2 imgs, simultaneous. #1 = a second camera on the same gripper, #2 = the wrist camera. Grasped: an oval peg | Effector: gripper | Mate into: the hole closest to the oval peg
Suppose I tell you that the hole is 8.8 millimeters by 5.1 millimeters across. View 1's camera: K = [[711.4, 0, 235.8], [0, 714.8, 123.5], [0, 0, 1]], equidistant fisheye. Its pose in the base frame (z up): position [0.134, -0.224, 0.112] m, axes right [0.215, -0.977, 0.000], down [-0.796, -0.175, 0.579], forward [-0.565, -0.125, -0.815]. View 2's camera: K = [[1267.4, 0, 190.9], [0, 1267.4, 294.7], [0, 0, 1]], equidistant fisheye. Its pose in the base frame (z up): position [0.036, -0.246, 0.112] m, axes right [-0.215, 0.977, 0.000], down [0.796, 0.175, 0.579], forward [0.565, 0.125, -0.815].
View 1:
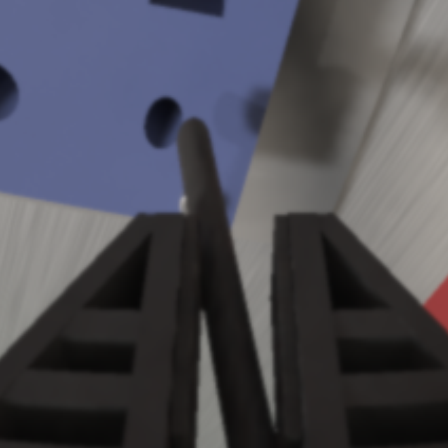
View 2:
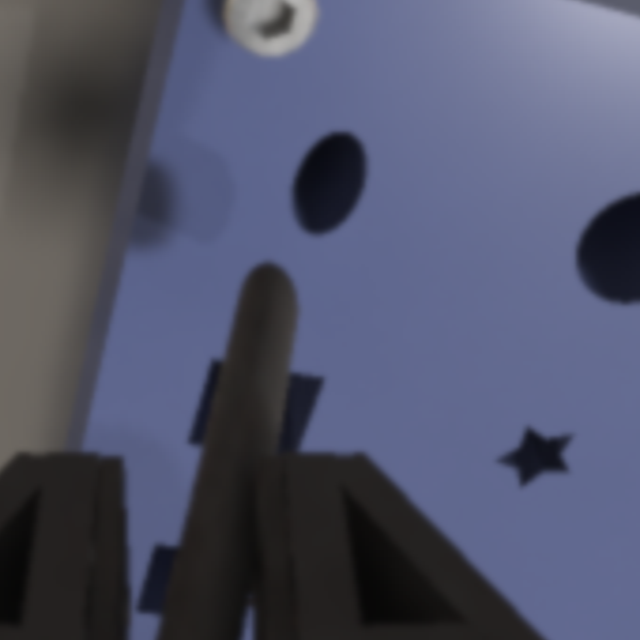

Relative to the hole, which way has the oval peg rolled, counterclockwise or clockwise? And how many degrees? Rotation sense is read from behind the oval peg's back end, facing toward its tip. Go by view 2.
12° counterclockwise

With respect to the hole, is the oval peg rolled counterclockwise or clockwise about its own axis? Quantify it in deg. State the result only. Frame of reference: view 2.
12° counterclockwise

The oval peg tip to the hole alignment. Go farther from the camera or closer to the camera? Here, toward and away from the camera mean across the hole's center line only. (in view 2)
Closer

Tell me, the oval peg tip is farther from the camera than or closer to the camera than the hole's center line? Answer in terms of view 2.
Farther

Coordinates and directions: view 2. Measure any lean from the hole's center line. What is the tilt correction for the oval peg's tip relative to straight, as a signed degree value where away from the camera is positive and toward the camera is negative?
-4°

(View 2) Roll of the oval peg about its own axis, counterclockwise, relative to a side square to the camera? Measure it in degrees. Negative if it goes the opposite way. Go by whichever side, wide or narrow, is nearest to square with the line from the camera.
7

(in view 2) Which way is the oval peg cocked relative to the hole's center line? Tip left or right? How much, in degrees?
9° right

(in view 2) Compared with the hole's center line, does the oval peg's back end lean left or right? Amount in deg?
9° left
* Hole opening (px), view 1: (163, 123)
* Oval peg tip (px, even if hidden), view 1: (193, 141)
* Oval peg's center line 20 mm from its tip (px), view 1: (216, 267)
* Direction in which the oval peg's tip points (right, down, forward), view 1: [-0.16, -0.60, 0.78]
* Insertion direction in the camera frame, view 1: [0.00, -0.58, 0.82]
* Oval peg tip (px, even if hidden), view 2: (268, 308)
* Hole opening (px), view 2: (329, 184)
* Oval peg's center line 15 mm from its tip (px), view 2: (239, 453)
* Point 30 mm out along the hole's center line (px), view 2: (379, 477)
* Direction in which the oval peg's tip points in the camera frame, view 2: [0.16, -0.54, 0.83]
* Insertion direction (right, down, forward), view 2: [0.00, -0.58, 0.82]
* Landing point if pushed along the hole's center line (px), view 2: (262, 232)
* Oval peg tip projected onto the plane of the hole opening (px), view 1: (197, 97)

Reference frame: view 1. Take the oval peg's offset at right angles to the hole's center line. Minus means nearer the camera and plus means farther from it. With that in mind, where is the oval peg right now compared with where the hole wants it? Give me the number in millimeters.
-4.7 mm

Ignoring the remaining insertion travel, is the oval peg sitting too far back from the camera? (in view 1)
No.

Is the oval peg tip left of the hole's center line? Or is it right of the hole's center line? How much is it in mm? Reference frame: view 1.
4.0 mm right

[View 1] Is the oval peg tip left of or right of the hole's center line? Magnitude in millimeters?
4.0 mm right
